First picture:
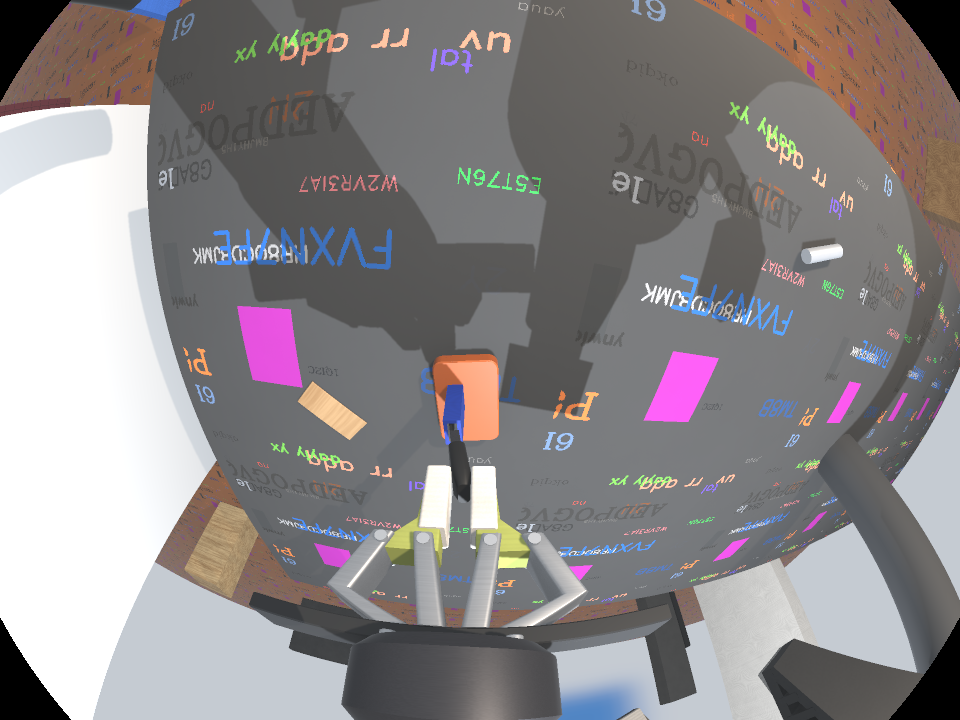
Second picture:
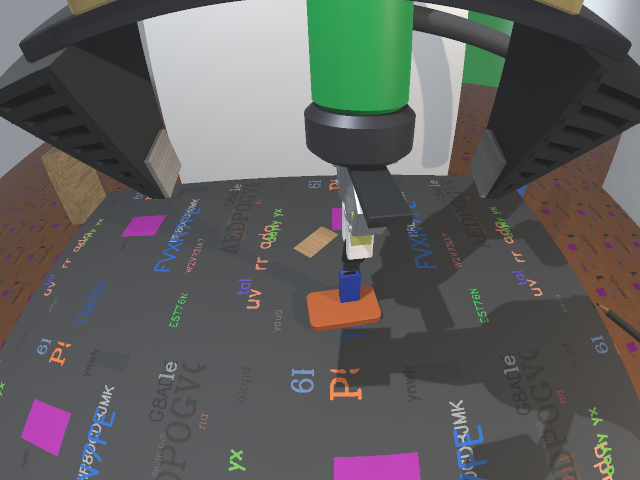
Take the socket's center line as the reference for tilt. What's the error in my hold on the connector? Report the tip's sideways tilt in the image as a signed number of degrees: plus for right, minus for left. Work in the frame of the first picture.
-8°
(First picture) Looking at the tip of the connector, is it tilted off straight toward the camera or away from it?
Away
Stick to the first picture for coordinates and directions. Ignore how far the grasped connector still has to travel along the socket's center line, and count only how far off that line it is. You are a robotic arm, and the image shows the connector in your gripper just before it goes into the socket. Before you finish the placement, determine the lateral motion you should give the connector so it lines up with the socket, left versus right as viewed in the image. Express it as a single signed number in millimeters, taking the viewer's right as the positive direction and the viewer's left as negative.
-1.3 mm
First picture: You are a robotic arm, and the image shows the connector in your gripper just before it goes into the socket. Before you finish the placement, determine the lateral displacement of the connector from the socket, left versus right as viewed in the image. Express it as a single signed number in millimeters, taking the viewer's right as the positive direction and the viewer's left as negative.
+1.3 mm
